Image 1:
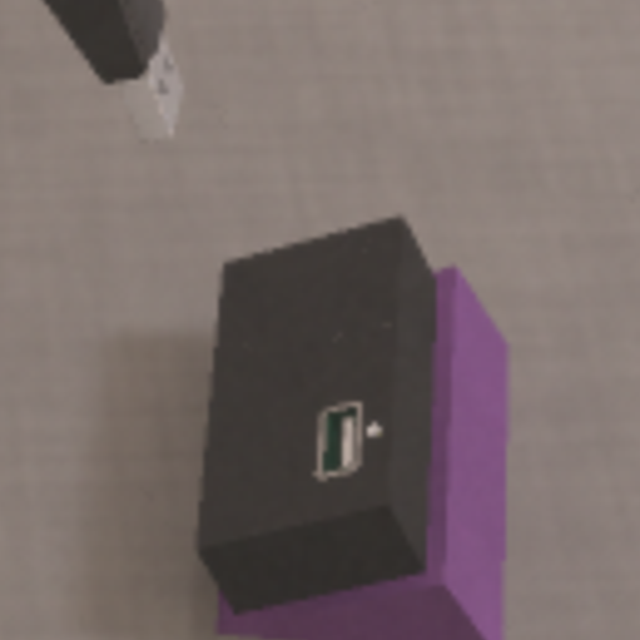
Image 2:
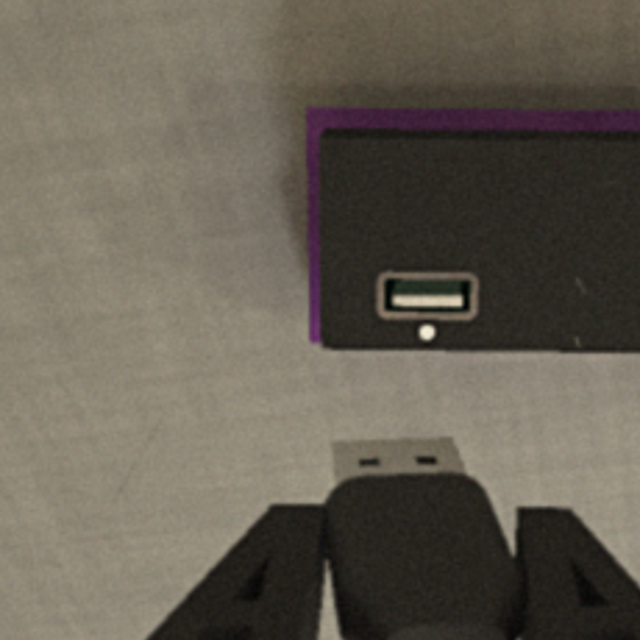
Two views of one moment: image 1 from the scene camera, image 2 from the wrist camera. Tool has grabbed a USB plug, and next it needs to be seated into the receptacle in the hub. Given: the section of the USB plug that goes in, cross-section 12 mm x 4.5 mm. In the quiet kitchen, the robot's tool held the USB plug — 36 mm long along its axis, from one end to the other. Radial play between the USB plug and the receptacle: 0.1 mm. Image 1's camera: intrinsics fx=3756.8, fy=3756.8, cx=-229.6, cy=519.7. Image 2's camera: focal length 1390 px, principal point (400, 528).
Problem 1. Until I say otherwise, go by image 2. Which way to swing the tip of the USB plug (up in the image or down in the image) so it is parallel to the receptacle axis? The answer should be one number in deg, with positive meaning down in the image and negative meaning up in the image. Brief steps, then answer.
Tip at (391, 459)
30 mm back along its center line: (433, 613)
If it were straight, that would be at (381, 584)
The difference has a component of 29.7 px down in the image
At about 11.96 px/mm, that's 29.7 / 11.96 = 2.5 mm
Its tail end leans asin(2.5 / 30) = 5° that way, so its tip points up in the image
Final answer: 5

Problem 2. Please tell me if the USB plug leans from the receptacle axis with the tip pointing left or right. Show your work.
Tip at (391, 459)
30 mm back along its center line: (433, 613)
If it were straight, that would be at (381, 584)
The difference has a component of 52.7 px right
At about 13.09 px/mm, that's 52.7 / 13.09 = 4.0 mm
Its tail end leans asin(4.0 / 30) = 8° that way, so its tip points left
Final answer: left

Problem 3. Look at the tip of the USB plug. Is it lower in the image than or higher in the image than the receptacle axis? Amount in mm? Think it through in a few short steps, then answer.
Tip at (391, 459), receptacle at (427, 295)
Gap along the axis ≈ 67.9 mm
Pushed straight in, it lands at (403, 307)
Its miss has a component of 12.1 px down in the image
Scale that way ≈ 7.01 px/mm
Offset = 12.1 / 7.01 = 1.7 mm
Final answer: lower, 1.7 mm
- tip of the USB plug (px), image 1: (162, 115)
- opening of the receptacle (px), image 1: (339, 439)
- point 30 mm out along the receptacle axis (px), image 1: (260, 297)
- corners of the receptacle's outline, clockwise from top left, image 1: (326, 413), (357, 406), (353, 466), (322, 474)
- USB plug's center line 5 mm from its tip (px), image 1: (150, 84)
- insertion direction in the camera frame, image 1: [0.46, 0.65, 0.61]
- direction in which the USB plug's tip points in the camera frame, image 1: [0.36, 0.76, 0.55]
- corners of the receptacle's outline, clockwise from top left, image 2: (384, 278), (471, 279), (470, 312), (384, 311)
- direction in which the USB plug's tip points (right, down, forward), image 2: [-0.12, -0.44, 0.89]
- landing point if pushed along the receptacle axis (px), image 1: (350, 454)

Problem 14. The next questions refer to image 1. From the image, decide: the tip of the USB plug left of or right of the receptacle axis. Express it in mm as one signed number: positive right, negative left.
0.3

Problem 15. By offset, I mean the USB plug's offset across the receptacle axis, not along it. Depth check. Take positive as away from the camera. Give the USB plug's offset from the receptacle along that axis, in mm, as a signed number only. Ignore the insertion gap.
-3.8

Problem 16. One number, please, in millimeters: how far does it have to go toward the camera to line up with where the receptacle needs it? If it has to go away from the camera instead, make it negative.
-3.8 mm
